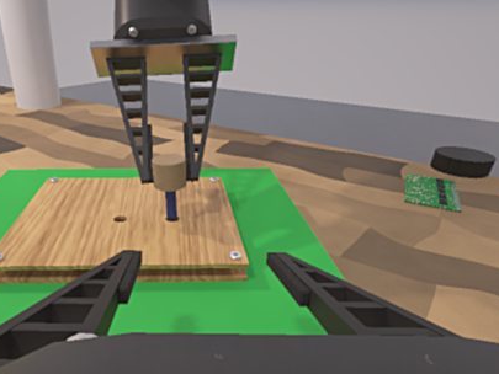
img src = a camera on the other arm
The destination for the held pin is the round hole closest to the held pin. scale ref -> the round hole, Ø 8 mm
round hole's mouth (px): (172, 218)
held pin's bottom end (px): (172, 217)
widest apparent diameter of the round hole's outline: 14 px
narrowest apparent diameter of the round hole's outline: 6 px
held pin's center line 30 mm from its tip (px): (169, 166)
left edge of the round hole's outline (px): (165, 218)
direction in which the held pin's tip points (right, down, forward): [0.04, 0.86, 0.51]
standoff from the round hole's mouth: 0.3 mm
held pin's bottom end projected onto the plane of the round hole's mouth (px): (172, 217)

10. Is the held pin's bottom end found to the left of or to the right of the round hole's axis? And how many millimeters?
left, 0.2 mm
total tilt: 3°
